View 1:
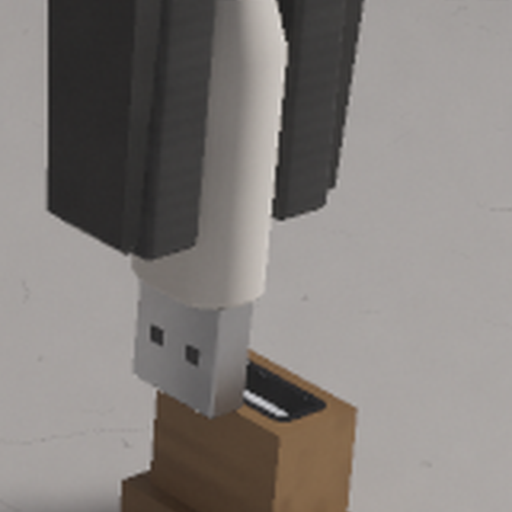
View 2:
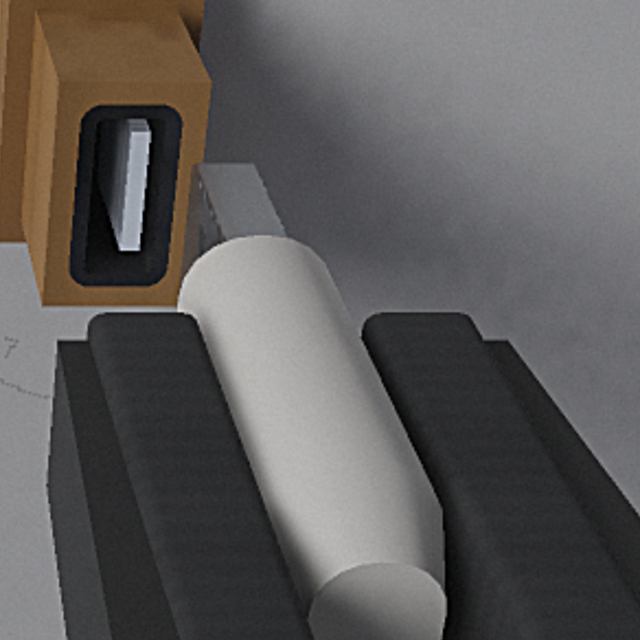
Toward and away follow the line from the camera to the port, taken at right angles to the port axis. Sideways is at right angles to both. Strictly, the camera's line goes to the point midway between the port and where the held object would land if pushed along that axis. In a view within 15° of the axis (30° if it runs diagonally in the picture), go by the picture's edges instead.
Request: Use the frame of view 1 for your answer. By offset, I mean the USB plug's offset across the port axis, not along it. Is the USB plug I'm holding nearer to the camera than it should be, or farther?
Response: It's nearer than it should be.

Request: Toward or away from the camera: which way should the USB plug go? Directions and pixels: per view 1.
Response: Away from the camera

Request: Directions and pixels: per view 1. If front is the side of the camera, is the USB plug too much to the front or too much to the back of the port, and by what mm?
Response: Too much to the front, 3 mm.

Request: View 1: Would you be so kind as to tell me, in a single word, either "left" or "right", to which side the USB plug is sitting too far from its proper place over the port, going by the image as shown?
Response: left

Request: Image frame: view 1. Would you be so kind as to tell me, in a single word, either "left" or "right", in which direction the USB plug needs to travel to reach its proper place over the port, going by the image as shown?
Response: right

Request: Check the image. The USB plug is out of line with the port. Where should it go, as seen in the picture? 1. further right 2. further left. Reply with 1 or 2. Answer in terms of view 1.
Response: 1
